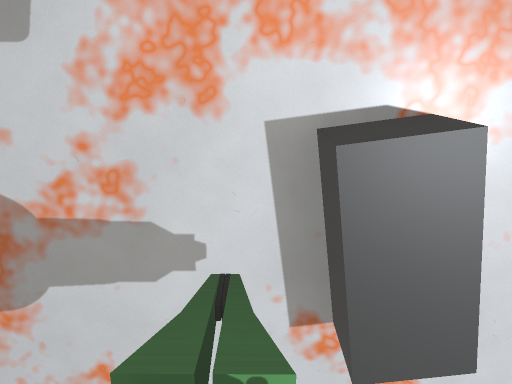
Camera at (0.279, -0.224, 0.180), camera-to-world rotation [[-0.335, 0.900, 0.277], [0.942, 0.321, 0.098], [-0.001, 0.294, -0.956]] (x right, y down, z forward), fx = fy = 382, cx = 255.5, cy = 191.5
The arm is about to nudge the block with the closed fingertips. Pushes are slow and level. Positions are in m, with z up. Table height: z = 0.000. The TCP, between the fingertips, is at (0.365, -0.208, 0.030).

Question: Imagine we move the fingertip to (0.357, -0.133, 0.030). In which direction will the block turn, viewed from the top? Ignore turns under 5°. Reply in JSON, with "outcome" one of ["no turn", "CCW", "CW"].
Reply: {"outcome": "CCW"}

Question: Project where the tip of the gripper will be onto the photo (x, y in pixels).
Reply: (389, 313)

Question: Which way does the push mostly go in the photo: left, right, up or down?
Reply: right
